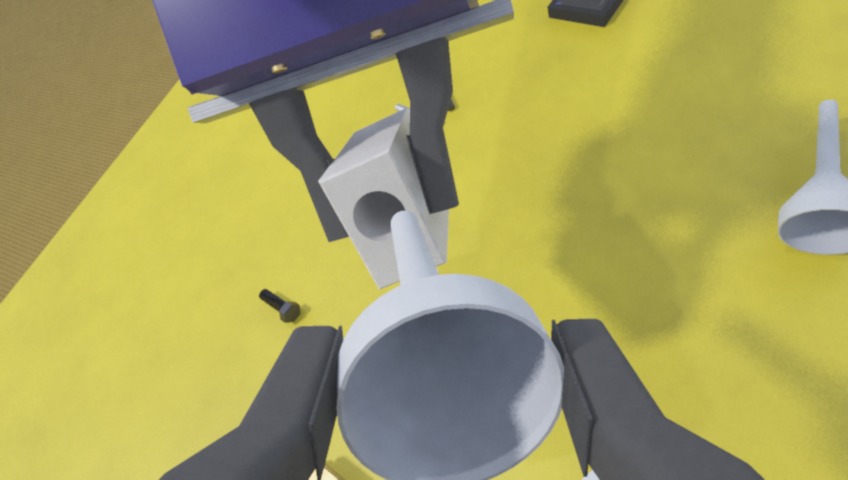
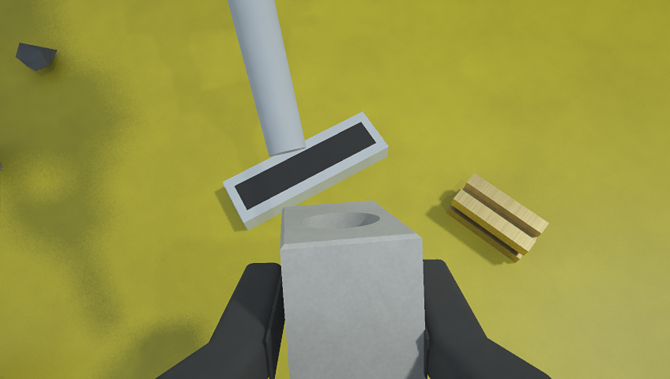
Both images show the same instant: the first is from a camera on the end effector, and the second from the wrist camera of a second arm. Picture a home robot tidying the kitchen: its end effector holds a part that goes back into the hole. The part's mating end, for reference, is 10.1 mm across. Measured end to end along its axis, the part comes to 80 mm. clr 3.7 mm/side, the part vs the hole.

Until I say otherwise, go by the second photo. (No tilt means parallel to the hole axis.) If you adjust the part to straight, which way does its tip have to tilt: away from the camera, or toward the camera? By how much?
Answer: Away from the camera, 5 degrees
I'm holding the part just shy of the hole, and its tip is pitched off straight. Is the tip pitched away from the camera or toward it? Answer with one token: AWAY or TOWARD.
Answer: TOWARD
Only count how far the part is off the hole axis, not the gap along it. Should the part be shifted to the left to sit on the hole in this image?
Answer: No
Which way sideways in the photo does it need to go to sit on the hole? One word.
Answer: right
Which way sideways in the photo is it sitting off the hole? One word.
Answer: left
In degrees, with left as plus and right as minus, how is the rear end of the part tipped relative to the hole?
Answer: +10°
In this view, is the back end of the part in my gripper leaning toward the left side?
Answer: Yes
